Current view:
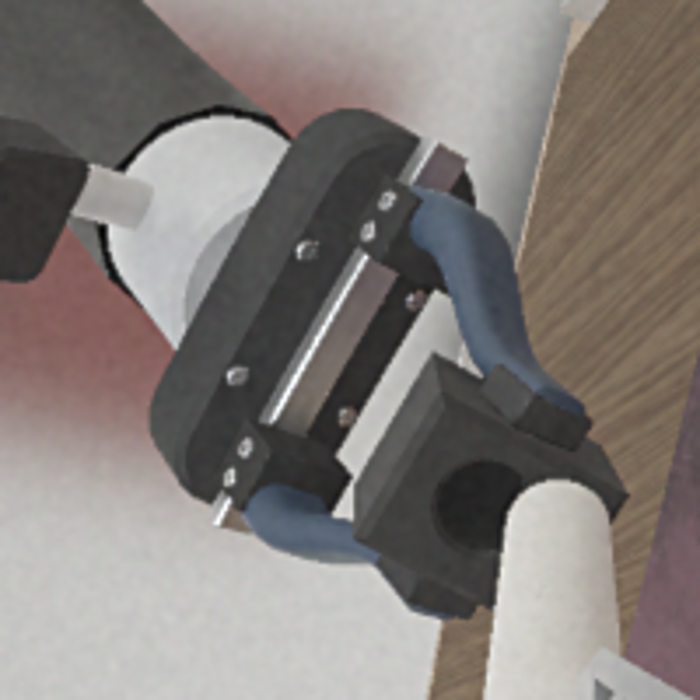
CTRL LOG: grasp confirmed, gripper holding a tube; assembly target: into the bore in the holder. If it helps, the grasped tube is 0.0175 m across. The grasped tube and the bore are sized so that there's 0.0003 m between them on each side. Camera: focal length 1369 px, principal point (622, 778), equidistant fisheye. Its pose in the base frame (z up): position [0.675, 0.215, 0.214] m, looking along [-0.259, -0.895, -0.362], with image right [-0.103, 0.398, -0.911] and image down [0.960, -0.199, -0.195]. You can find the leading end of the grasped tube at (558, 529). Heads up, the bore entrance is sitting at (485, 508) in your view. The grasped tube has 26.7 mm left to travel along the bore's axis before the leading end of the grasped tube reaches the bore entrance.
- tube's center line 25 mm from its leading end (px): (557, 581)
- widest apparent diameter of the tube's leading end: 103 px
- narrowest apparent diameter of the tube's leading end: 97 px
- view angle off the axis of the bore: 19°
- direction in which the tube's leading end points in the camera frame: [-0.04, -0.48, 0.88]
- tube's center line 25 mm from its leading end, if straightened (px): (579, 584)
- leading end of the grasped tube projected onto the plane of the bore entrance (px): (540, 483)
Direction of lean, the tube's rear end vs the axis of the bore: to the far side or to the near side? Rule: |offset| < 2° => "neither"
near side
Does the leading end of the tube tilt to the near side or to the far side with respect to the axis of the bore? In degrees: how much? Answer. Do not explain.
3° to the far side
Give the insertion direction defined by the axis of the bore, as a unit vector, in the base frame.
[-0.68, -0.73, -0.06]
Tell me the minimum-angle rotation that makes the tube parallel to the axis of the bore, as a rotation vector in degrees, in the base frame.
[-6, 5, 1]
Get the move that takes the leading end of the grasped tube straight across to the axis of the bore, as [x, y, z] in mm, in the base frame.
[5.3, -5.6, 8.2]
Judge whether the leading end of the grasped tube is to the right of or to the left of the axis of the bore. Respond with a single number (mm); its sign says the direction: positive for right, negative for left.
11
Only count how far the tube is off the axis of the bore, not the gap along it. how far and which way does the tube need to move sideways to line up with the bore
11 mm left
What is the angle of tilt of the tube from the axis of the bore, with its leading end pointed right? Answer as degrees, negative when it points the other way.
7
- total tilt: 8°
